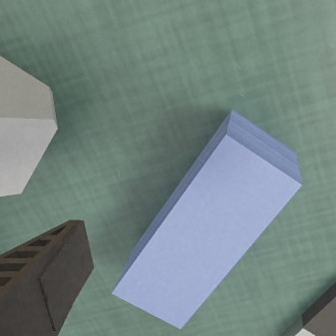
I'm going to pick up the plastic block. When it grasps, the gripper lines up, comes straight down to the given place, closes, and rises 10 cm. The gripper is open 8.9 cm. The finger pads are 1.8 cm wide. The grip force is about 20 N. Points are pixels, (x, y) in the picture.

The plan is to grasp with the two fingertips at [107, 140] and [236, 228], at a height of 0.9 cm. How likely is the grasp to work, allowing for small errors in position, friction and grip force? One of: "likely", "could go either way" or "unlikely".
could go either way
